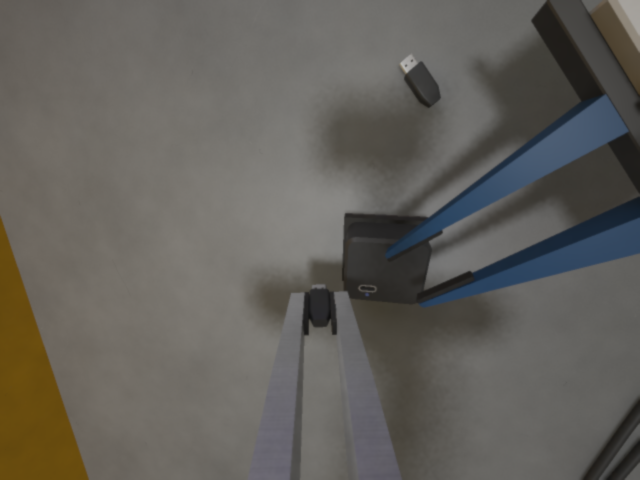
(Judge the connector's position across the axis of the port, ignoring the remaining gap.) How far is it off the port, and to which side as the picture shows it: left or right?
28 mm to the left
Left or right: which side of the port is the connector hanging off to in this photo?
left
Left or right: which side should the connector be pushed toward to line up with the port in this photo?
right
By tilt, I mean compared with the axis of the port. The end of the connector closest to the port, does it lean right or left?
It leans left.
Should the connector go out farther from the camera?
Yes
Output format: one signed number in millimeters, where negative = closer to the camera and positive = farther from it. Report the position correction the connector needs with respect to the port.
2
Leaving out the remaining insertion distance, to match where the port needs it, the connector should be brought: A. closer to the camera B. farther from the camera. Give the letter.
B
